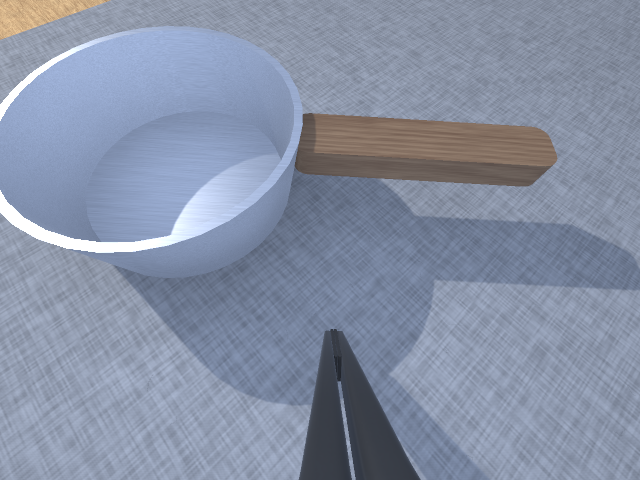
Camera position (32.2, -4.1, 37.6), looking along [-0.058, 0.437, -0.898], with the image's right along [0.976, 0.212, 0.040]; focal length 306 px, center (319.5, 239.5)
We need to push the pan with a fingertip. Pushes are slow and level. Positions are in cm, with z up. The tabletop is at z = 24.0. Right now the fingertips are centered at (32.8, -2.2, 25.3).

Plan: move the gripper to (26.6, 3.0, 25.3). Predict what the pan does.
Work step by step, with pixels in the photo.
The push goes from (333, 340) to (225, 198).
In the photo, it goes mostly up.
The center of mass is at (196, 163). Projected to the push's height, it's at (199, 169).
The push's line passes through the center of mass.
Pushing up, through the center of mass, slides it with almost no turn.
Answer: It slides along with almost no turn.
